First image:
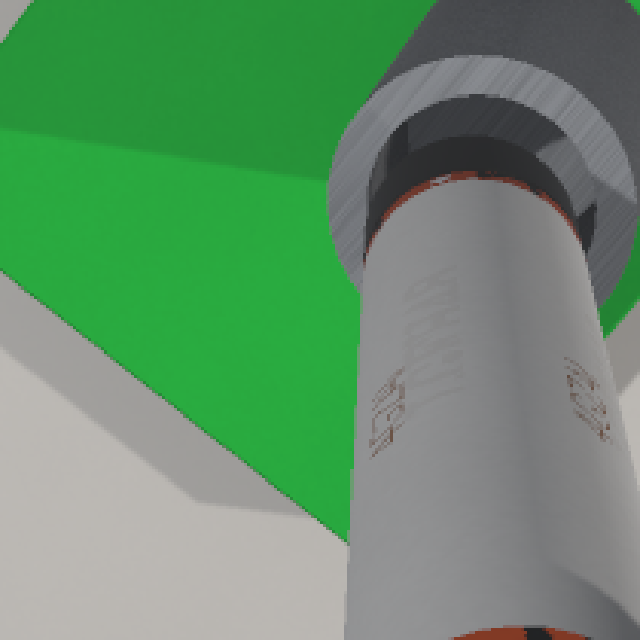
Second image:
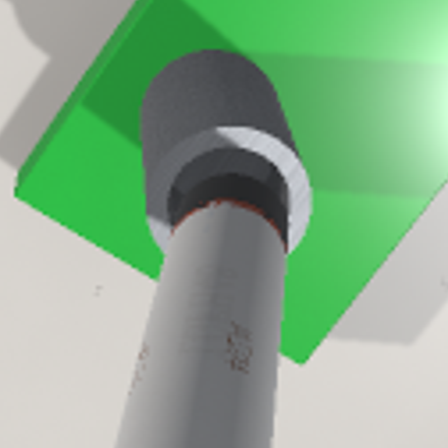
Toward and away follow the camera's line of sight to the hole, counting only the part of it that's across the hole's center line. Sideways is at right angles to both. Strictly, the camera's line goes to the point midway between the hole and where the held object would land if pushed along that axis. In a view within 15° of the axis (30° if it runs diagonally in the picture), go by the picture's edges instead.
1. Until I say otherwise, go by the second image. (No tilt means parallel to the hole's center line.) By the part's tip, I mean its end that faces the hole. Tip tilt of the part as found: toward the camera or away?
As found, the tip is tilted 2° away from the camera.

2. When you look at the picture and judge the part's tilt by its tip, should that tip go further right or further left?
The tip should go further left.

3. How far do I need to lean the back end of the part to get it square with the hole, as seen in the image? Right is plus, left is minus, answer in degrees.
8°

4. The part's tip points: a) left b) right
b
